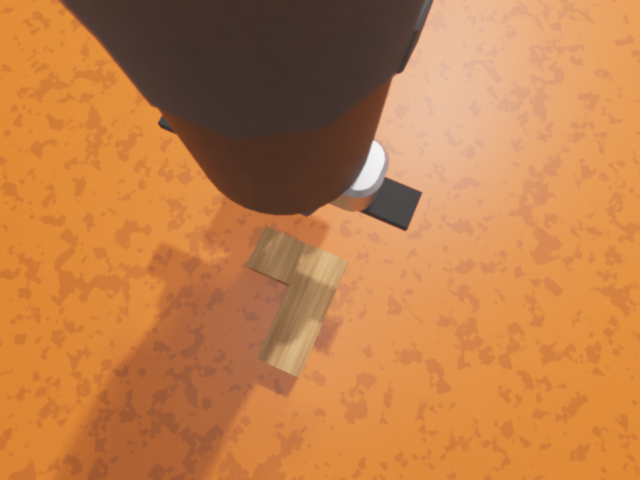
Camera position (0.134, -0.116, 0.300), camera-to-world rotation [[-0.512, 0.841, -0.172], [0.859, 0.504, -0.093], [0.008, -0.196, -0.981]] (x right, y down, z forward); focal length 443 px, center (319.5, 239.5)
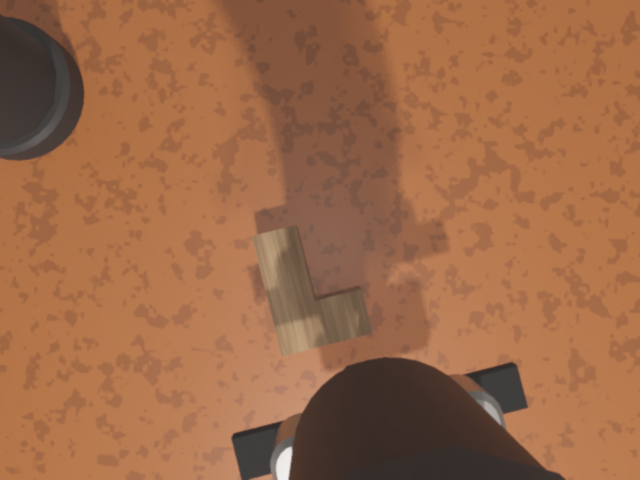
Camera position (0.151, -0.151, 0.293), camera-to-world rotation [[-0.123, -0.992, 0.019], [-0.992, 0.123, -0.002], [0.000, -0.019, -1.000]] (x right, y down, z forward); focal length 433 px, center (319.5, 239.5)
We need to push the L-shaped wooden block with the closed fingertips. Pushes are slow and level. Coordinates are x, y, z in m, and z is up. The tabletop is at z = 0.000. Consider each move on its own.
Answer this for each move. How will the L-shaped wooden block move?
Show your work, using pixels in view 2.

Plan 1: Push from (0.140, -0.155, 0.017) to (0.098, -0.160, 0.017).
Center of mass: (304, 295)
Path: (327, 265) to (344, 330)
Looking along the push, its line passes 0.019 m left of the center of mass.
Pushing on the left turns it clockwise.
Answer: It slides, and turns clockwise by about 20° (seen from above).

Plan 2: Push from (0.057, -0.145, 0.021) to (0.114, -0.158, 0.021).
Center of mass: (304, 295)
Path: (328, 399) to (338, 305)
Looking along the push, its line passes 0.022 m right of the center of mass.
Pushing on the right turns it counterclockwise.
Answer: It slides, and turns counterclockwise by about 15° (seen from above).

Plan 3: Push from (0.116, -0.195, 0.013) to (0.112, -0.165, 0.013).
Center of mass: (304, 295)
Path: (393, 295) to (348, 306)
Looking along the push, its line passes 0.014 m left of the center of mass.
Pushing on the left turns it clockwise.
Answer: It slides, and turns clockwise by about 10° (seen from above).

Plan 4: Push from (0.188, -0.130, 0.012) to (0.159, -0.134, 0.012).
Center of mass: (304, 295)
Path: (281, 195) to (292, 240)
Looking along the push, its line passes 0.001 m left of the center of mass.
That leaves almost no lever to turn it.
Answer: It slides along with almost no turn.

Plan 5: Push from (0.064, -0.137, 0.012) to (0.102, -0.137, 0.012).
Center of mass: (304, 295)
Path: (314, 386) to (307, 327)
The line of the push goes through the center of mass.
That leaves almost no lever to turn it.
Answer: It slides along with almost no turn.
